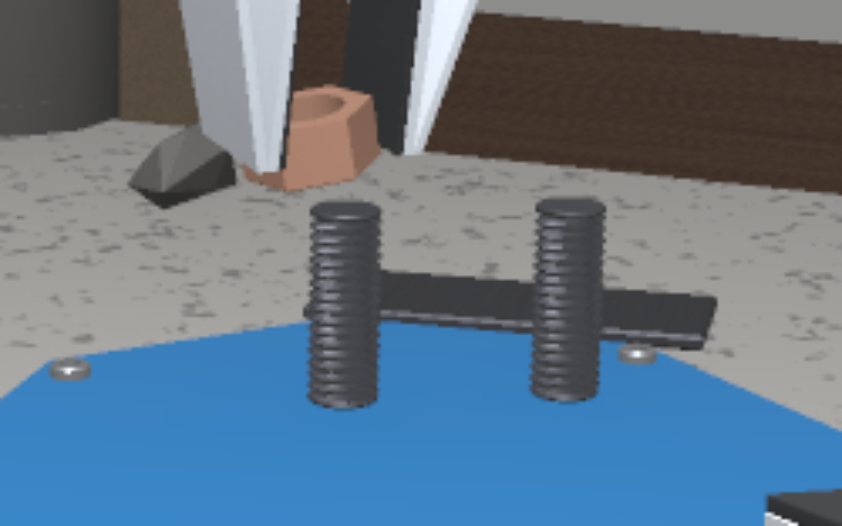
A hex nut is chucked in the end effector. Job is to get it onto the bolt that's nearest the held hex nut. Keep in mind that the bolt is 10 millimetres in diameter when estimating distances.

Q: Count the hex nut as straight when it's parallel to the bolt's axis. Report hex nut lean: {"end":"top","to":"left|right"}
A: {"end":"top","to":"left"}

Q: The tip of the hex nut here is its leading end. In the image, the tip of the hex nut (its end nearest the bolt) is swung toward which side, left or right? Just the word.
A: right

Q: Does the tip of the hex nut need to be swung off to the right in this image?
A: No.

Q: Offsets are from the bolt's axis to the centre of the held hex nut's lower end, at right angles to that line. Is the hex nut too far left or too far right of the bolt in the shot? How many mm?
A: Left, 4.4 mm

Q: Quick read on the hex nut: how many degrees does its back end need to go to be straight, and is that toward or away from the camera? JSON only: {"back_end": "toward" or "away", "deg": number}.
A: {"back_end": "away", "deg": 6}

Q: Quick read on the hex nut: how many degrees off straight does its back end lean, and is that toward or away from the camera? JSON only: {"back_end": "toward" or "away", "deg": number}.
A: {"back_end": "toward", "deg": 6}

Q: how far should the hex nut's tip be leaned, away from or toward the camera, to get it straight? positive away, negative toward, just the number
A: -6°
